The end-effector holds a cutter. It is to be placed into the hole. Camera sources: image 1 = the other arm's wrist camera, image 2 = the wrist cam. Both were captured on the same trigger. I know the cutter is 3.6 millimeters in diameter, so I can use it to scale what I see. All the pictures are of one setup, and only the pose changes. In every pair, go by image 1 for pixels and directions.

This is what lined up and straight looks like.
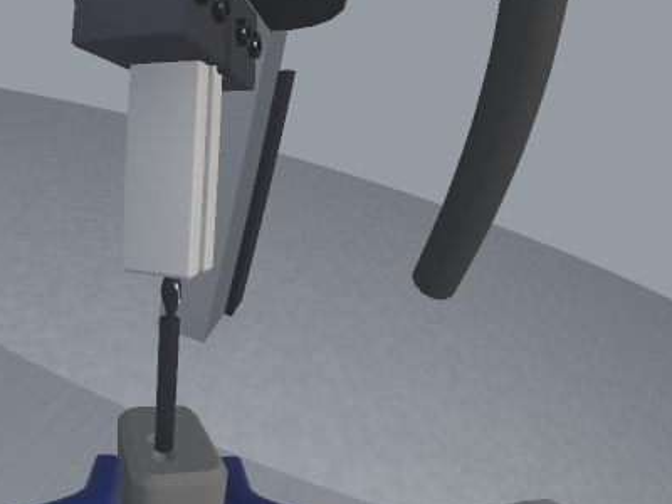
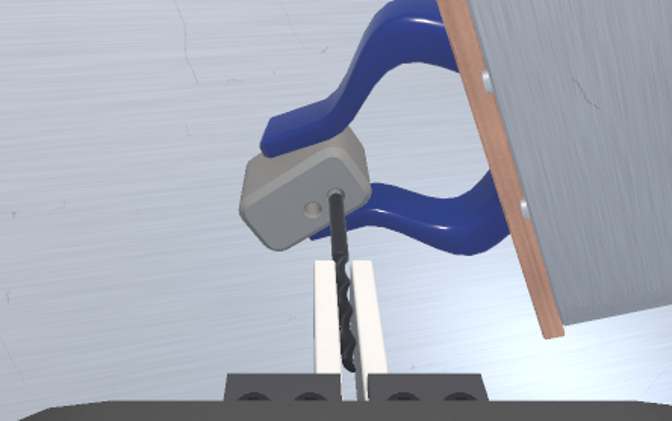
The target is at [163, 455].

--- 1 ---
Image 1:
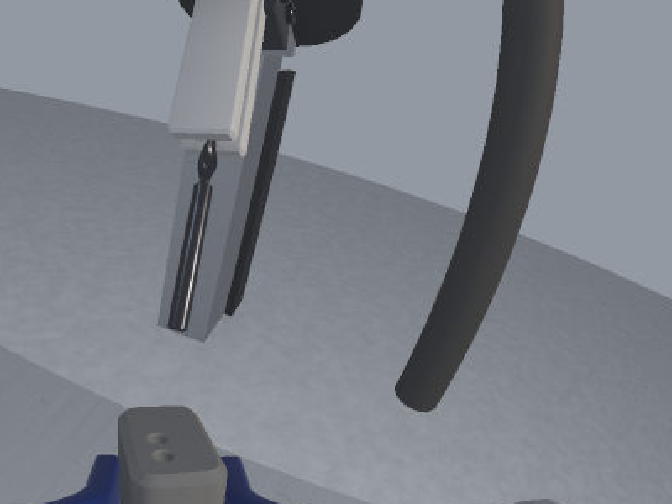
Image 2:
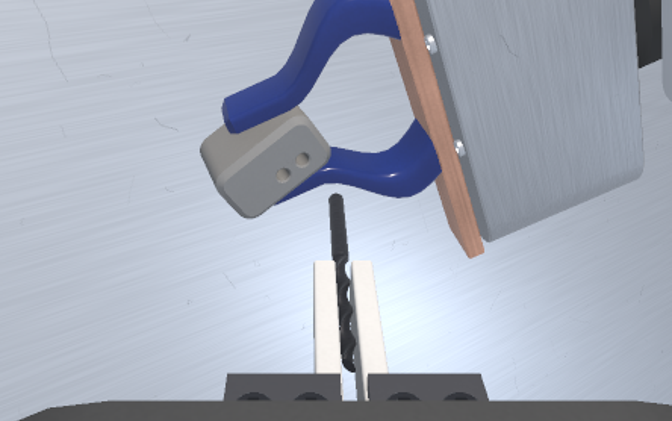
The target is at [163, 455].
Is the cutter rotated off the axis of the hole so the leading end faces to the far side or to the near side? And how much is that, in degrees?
near side, 17°

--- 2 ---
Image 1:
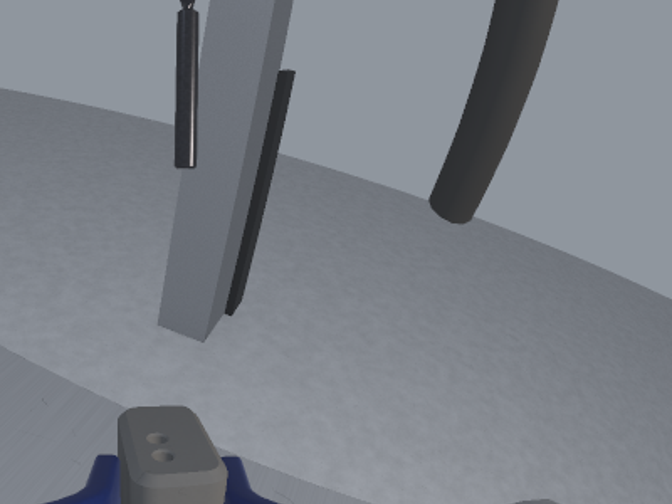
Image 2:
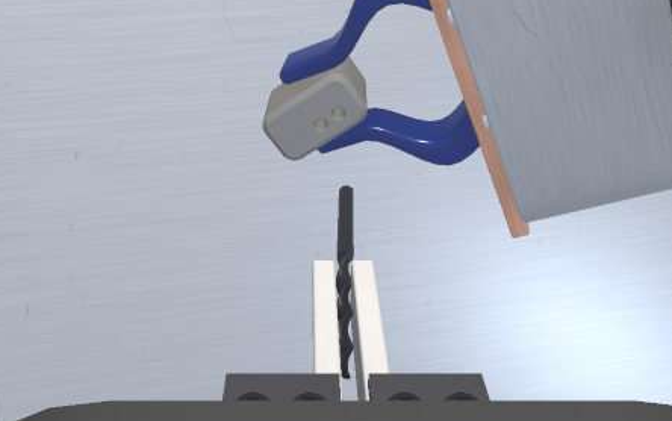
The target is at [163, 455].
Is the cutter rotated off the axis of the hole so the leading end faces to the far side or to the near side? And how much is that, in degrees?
near side, 1°

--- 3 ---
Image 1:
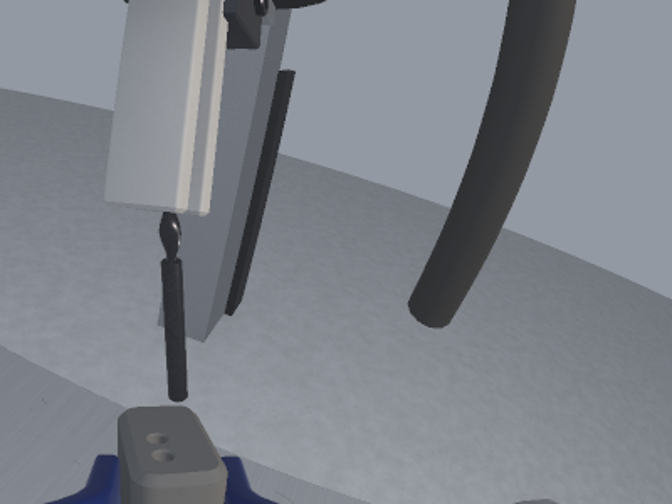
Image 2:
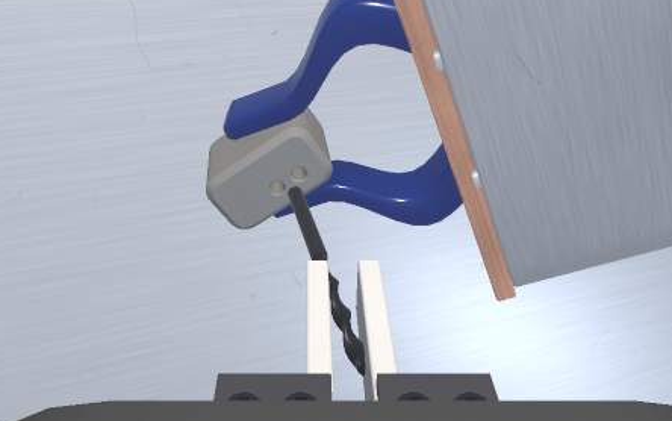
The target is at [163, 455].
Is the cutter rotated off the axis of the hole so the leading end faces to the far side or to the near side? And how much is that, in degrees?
far side, 6°

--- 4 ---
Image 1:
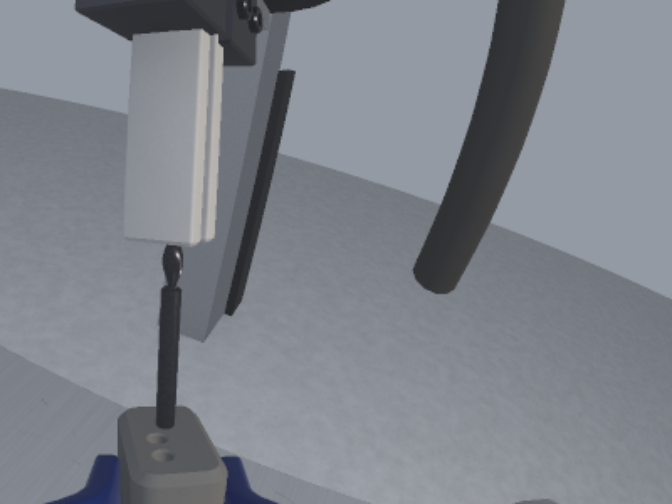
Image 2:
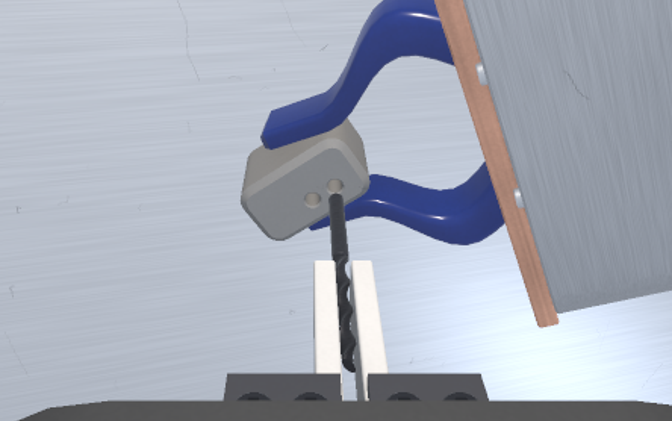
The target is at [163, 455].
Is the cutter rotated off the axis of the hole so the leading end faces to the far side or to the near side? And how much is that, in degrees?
0°
